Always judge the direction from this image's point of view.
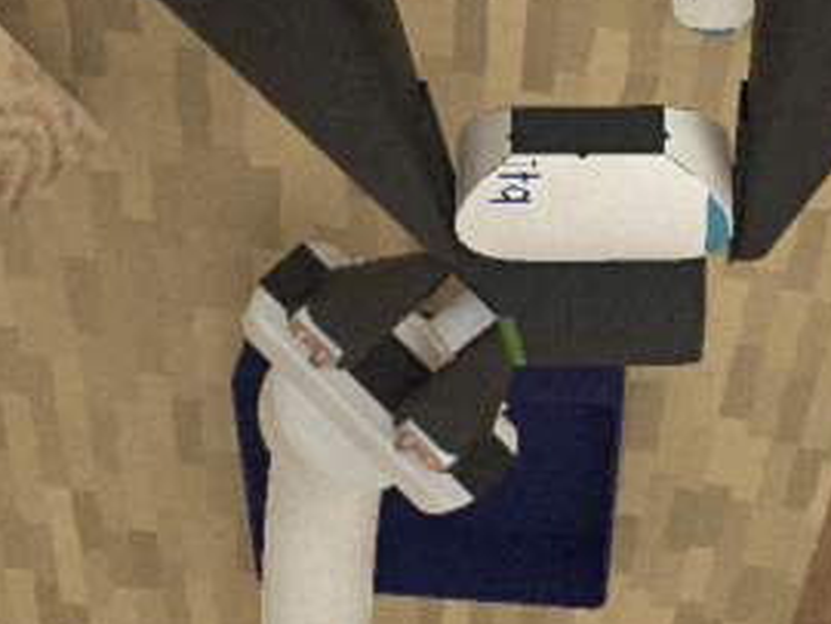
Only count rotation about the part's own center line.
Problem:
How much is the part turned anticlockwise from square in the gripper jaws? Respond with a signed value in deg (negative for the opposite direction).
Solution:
0
